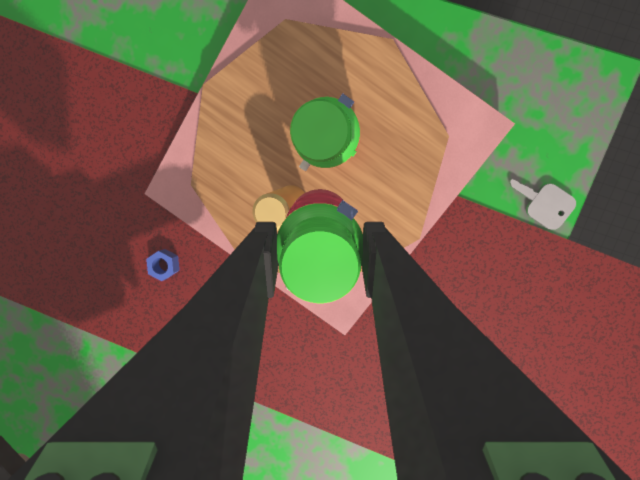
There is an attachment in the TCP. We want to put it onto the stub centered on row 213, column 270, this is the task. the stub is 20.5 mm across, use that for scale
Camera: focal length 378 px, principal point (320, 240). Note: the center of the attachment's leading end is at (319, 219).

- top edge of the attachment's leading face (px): (319, 189)
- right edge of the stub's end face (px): (285, 213)
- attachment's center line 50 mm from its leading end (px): (319, 251)
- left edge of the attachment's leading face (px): (289, 219)
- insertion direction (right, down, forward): [0.14, -0.22, 0.96]
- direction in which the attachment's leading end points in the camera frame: [0.00, -0.30, 0.95]
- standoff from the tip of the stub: 3.1 mm
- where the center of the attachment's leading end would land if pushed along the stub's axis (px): (320, 218)
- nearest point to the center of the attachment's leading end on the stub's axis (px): (268, 214)
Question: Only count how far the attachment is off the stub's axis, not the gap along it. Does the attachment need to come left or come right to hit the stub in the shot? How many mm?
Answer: Left, 27.1 mm
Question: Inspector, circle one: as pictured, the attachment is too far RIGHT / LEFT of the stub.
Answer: Right
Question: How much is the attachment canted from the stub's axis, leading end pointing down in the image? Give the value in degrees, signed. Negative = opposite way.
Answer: -4
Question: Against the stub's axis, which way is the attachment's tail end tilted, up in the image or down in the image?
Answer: down
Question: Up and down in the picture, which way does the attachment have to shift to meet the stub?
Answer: Up
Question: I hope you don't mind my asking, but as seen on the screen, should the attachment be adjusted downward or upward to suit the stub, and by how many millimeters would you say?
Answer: Upward, 2.2 mm
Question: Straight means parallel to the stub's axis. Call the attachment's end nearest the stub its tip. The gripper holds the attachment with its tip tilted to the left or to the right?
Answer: The tip is tilted to the left.
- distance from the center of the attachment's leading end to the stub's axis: 27.2 mm
